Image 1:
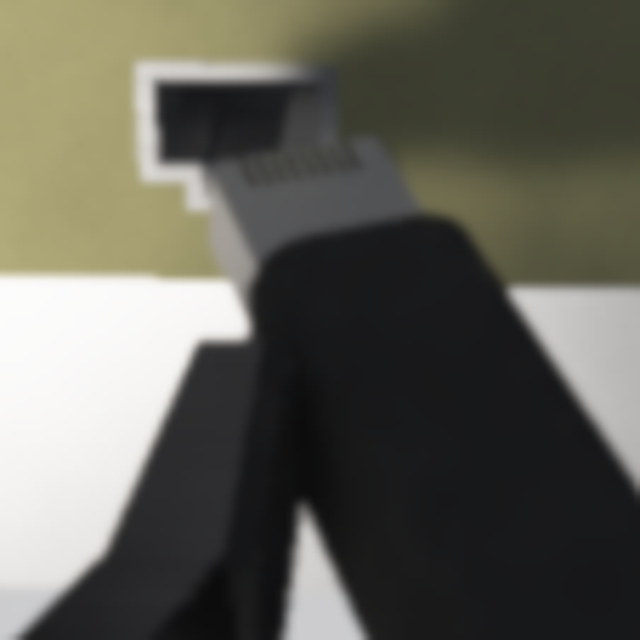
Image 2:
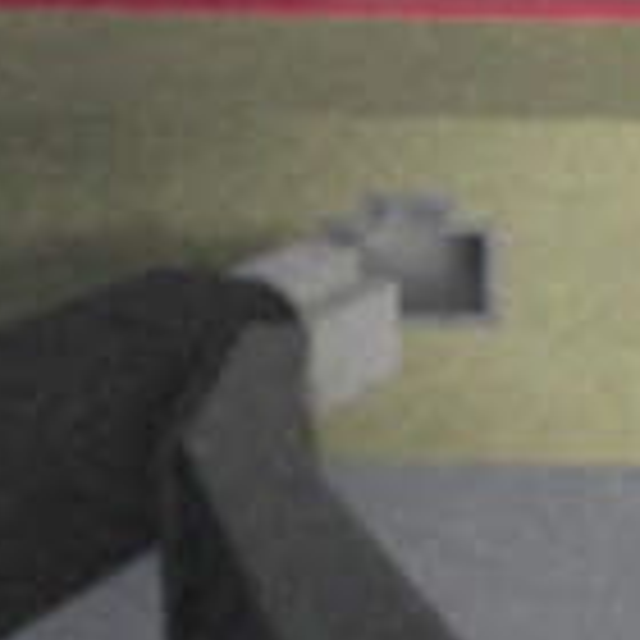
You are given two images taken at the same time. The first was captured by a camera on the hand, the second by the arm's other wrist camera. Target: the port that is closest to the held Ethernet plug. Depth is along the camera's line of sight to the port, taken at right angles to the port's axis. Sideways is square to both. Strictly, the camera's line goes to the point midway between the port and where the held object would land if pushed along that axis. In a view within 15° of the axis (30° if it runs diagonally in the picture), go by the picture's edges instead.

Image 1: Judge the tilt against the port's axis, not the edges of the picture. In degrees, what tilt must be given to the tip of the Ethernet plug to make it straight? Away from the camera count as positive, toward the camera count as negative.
+2°

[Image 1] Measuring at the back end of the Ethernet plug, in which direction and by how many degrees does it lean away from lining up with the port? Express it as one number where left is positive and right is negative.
-22°

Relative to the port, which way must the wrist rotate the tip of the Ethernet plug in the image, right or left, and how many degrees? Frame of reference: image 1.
Right, 22 degrees

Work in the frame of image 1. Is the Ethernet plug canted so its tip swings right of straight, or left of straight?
Left

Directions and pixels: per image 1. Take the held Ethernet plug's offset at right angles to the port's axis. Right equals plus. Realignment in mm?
-4.7 mm

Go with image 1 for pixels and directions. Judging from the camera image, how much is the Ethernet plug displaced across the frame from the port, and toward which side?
4.7 mm toward the right
